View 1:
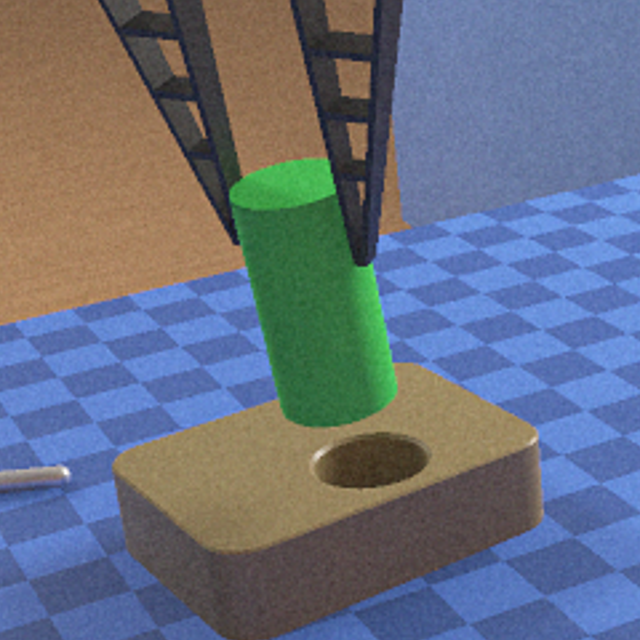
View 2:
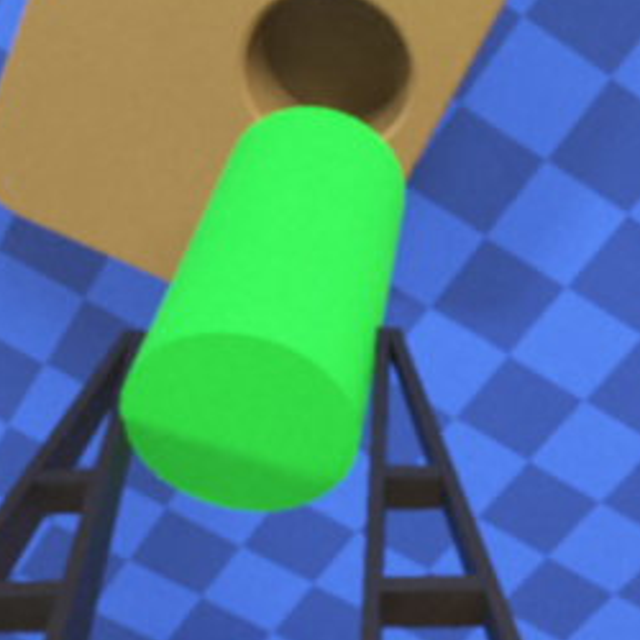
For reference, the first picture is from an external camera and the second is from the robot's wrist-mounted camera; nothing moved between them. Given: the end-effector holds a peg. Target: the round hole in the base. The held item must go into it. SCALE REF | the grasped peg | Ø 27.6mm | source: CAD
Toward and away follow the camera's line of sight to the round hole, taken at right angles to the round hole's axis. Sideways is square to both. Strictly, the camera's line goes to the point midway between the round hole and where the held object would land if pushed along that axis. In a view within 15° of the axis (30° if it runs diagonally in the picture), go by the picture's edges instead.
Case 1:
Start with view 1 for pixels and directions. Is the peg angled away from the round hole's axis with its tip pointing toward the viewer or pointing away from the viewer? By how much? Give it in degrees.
Away, 4°
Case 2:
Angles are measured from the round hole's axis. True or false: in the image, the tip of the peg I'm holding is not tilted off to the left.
True
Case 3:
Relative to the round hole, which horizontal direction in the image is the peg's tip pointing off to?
Right
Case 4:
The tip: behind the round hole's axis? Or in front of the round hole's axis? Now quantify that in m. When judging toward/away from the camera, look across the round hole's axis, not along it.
In front, 0.009 m
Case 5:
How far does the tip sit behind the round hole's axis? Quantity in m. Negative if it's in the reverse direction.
-0.009
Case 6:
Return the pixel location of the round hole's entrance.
(370, 459)
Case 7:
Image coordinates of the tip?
(339, 396)
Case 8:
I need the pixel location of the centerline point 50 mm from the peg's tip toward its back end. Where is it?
(295, 199)
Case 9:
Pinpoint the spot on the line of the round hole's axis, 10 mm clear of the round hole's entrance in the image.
(366, 422)
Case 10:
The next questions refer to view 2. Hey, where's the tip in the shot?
(315, 188)
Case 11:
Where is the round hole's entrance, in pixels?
(326, 75)
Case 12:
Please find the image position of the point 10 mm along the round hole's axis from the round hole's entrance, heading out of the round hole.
(318, 95)
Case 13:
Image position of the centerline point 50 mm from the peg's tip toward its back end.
(247, 404)
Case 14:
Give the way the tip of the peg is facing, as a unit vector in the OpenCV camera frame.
[0.07, -0.57, 0.82]
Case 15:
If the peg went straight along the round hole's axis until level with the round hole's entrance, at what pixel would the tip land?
(333, 136)
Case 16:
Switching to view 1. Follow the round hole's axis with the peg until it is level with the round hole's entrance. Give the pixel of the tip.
(349, 479)
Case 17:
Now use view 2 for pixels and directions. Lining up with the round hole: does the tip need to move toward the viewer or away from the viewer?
Toward
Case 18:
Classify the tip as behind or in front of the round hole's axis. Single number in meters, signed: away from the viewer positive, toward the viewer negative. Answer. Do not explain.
+0.010
